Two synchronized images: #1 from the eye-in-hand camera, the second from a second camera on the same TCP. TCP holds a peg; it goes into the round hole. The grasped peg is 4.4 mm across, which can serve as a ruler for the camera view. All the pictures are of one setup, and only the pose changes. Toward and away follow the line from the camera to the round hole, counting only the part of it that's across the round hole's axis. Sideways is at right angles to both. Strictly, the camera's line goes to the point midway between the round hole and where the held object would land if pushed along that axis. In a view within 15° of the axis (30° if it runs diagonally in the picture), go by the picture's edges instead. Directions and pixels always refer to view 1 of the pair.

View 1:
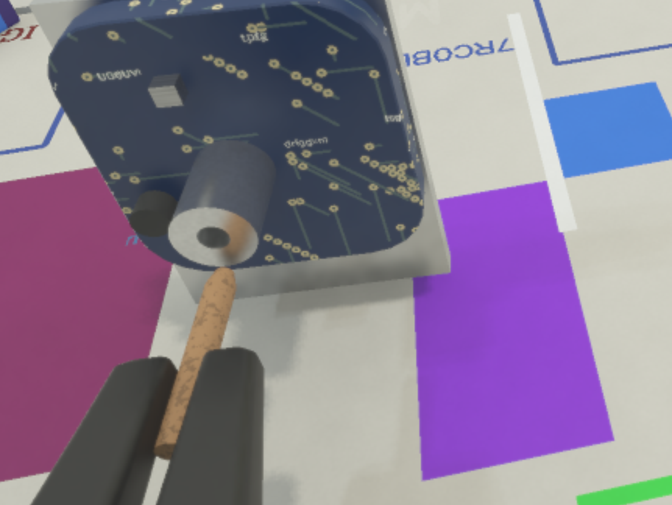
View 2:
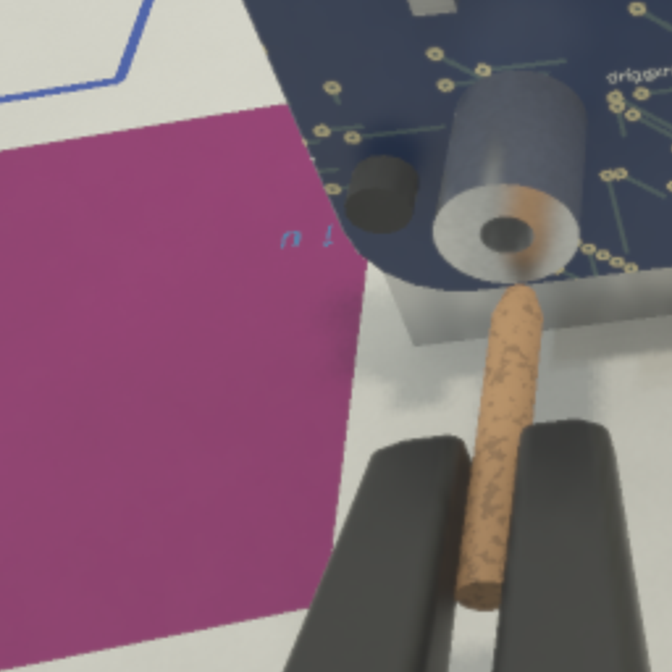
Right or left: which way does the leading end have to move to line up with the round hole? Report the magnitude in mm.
2.9 mm left
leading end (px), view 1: (224, 273)
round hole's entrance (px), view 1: (213, 237)

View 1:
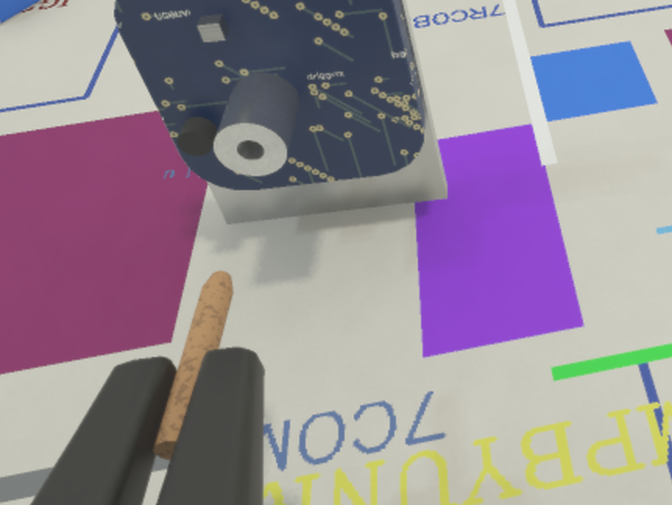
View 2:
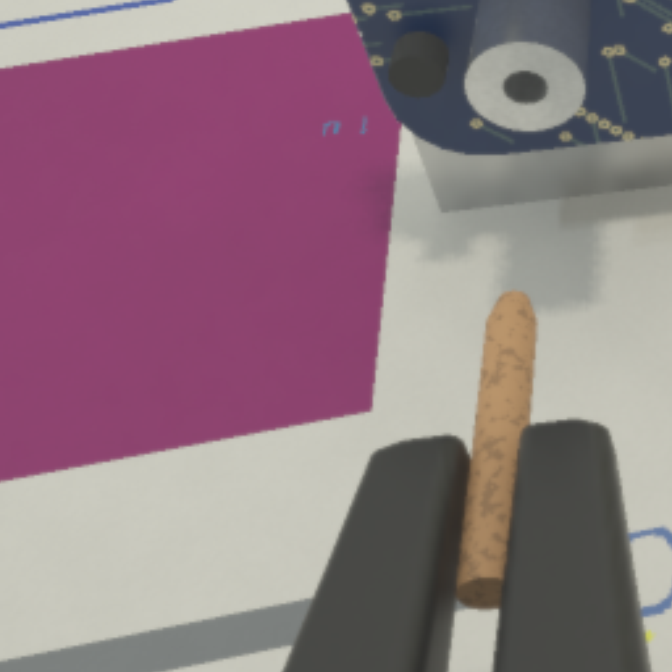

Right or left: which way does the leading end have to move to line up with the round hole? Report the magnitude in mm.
1.2 mm left
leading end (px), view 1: (221, 276)
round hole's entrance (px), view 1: (250, 150)

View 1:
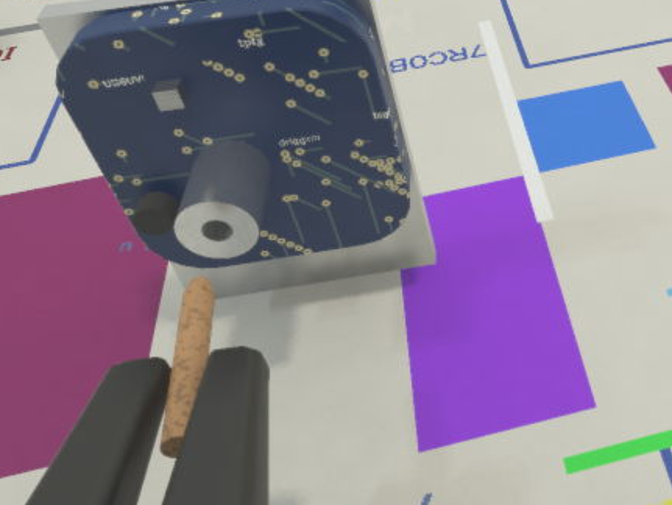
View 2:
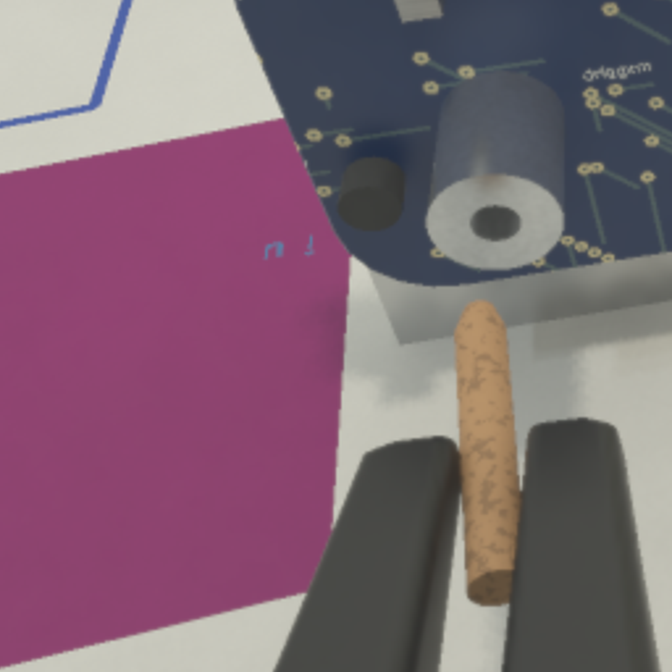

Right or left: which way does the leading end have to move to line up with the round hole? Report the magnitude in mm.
0.4 mm right
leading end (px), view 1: (200, 283)
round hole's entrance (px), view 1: (217, 230)

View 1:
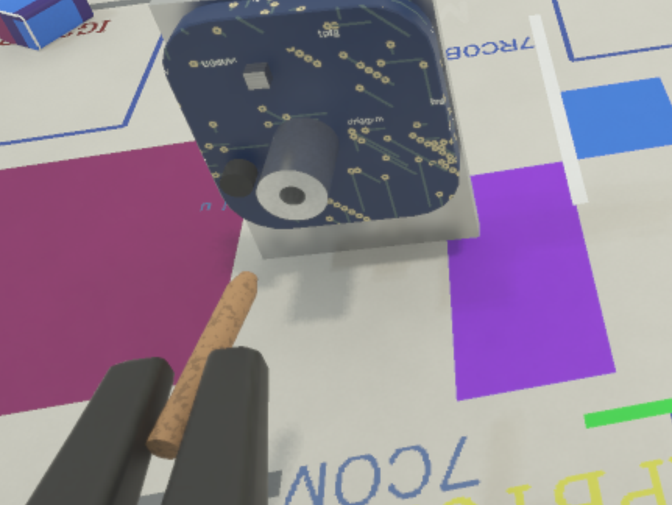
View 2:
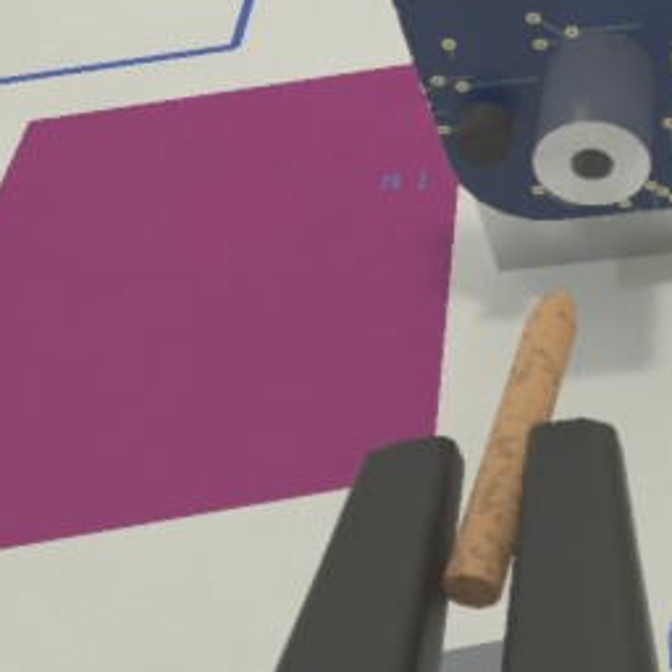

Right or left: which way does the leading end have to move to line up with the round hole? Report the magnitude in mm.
3.1 mm right
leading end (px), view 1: (248, 277)
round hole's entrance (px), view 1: (292, 195)

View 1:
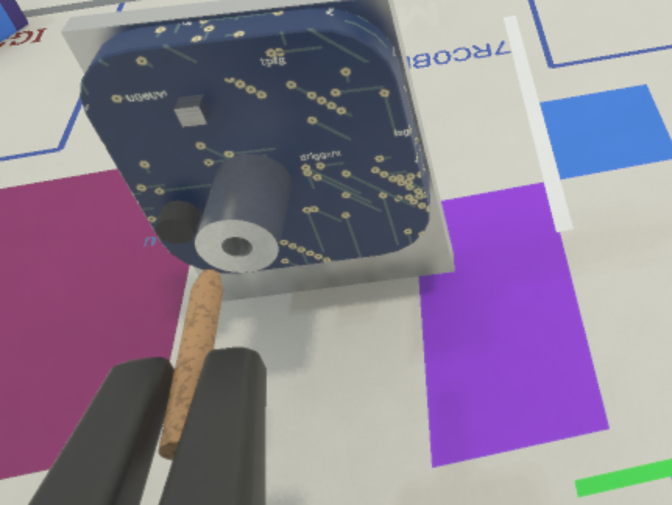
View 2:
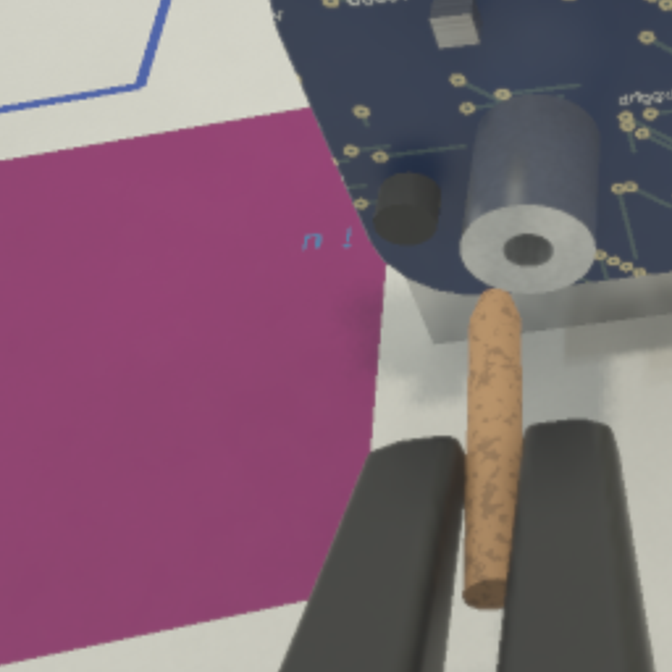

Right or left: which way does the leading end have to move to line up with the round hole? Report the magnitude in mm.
2.7 mm right
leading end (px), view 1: (209, 275)
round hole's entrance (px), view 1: (237, 246)
